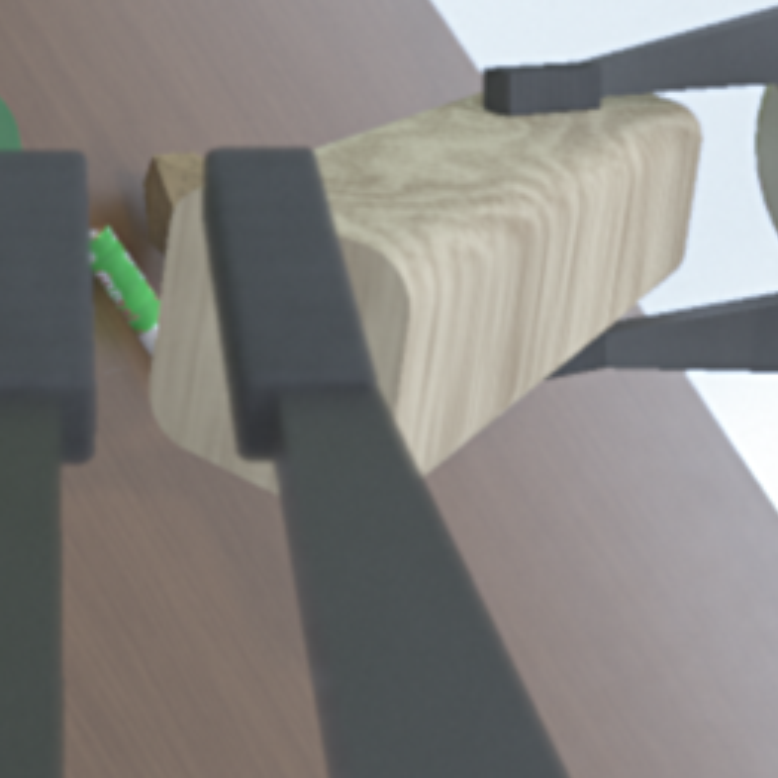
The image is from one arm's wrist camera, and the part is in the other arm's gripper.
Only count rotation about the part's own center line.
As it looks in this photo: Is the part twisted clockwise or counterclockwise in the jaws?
clockwise
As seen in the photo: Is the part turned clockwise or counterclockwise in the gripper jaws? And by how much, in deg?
clockwise, 10 deg
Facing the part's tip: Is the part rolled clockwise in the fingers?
yes
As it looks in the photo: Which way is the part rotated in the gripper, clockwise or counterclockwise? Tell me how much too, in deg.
clockwise, 10 deg
